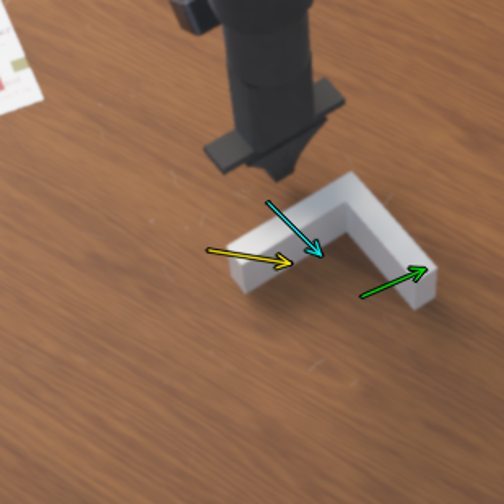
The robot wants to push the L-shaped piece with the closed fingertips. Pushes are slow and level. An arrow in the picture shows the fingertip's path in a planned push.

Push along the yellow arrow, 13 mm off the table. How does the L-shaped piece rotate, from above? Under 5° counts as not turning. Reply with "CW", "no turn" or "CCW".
CCW
